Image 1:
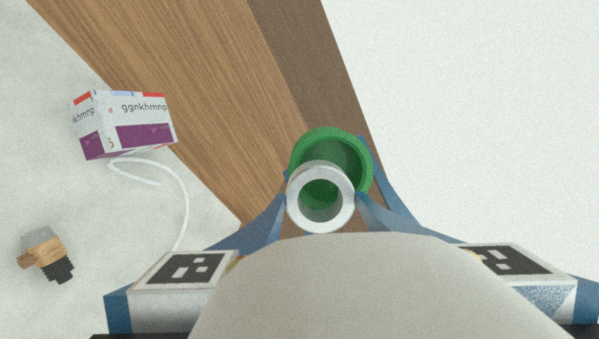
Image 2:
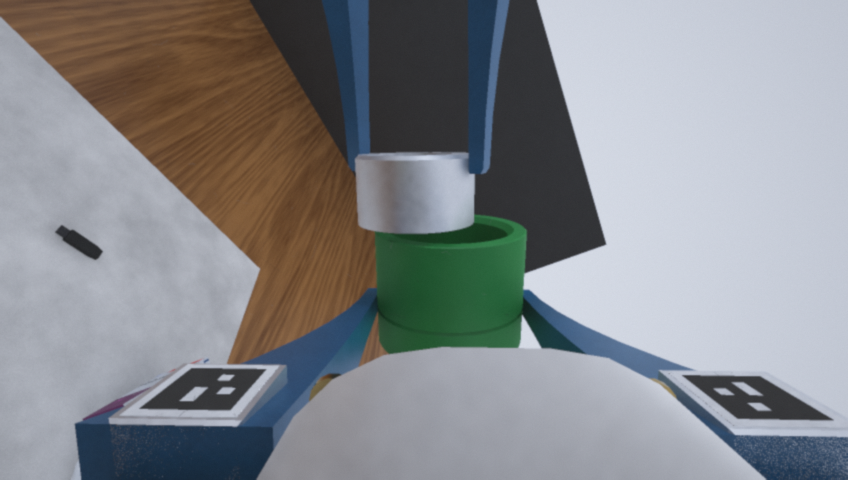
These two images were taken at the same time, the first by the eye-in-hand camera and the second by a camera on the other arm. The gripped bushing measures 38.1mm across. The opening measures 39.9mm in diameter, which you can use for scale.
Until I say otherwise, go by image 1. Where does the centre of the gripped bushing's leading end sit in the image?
(318, 190)
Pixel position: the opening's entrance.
(330, 172)
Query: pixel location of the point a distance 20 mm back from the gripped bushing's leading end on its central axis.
(320, 200)
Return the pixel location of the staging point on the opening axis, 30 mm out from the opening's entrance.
(336, 184)
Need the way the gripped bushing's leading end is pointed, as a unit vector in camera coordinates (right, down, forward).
[0.02, -0.17, 0.98]
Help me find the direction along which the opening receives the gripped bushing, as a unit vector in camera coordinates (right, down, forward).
[0.01, -0.19, 0.98]
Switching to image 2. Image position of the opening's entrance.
(449, 227)
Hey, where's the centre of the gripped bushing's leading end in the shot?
(416, 221)
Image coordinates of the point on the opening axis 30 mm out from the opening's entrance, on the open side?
(450, 139)
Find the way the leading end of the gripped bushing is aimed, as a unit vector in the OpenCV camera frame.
[0.01, 0.97, 0.23]
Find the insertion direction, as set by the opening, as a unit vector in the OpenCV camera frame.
[0.01, 0.97, 0.25]
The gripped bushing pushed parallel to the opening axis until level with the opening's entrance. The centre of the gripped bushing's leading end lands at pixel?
(416, 231)
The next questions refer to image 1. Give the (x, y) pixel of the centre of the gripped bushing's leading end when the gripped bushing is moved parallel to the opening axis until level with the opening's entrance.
(318, 189)
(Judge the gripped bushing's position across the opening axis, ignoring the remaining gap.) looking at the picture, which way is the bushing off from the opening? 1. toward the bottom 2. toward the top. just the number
1
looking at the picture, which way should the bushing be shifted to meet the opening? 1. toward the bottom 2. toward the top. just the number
2
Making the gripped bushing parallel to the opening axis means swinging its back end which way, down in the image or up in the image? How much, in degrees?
down, 1°
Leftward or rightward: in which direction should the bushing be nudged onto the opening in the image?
Rightward
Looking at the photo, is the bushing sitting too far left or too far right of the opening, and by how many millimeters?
Too far left, 8 mm
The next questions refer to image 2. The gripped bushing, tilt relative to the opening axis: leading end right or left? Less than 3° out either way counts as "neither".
neither
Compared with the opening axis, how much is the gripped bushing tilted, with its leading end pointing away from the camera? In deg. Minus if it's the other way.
-1
